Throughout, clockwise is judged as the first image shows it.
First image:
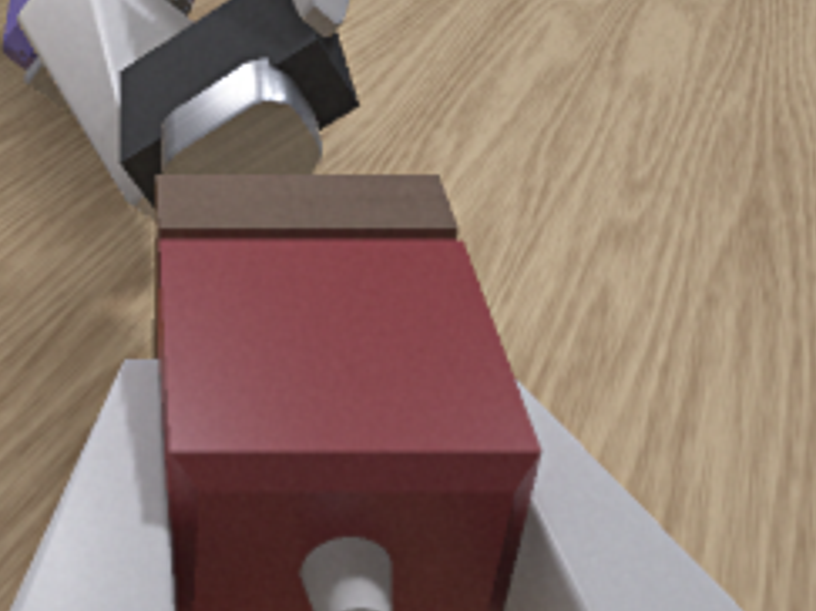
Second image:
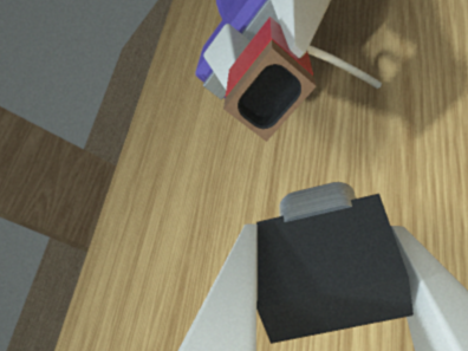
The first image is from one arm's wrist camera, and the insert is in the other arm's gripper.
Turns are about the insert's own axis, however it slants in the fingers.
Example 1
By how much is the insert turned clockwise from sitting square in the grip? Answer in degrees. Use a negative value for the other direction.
17
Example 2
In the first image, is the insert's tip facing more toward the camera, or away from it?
toward
